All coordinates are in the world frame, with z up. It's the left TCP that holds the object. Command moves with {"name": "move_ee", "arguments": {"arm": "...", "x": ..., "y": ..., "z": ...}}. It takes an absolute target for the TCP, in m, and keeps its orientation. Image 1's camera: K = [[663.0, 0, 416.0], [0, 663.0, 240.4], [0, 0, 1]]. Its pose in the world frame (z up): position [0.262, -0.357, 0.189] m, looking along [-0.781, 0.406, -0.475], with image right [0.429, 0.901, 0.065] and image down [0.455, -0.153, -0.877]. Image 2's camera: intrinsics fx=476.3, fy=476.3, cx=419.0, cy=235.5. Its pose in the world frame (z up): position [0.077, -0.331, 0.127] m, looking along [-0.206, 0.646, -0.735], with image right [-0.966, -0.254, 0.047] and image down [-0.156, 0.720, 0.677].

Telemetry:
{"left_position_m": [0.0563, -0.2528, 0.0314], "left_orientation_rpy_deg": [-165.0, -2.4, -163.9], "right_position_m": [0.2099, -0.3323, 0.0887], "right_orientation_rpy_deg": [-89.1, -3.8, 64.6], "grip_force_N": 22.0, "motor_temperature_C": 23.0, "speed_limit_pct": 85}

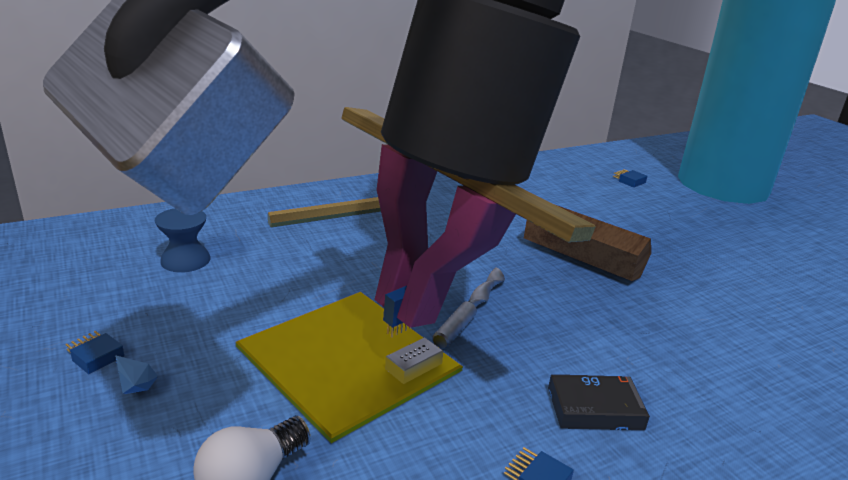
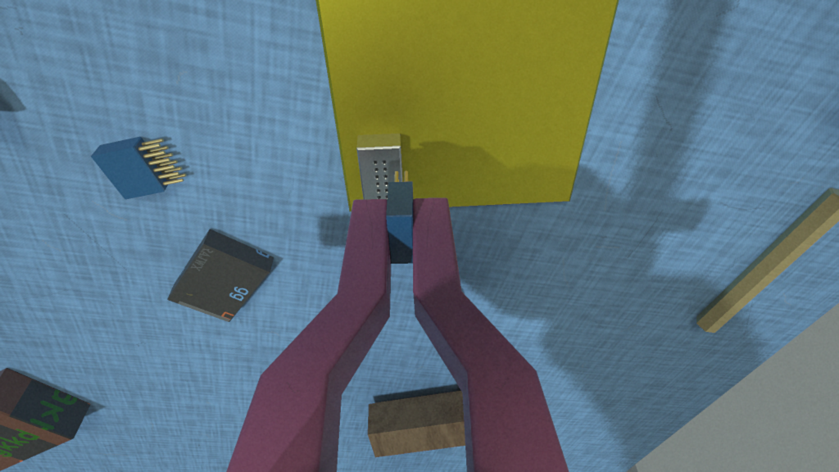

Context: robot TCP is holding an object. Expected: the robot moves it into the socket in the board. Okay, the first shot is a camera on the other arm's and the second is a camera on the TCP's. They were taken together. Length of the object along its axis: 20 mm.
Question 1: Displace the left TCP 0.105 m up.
{"name": "move_ee", "arguments": {"arm": "left", "x": 0.0563, "y": -0.2528, "z": 0.1364}}
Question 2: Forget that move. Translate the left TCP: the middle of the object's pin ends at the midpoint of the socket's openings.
{"name": "move_ee", "arguments": {"arm": "left", "x": 0.0613, "y": -0.2480, "z": 0.0213}}
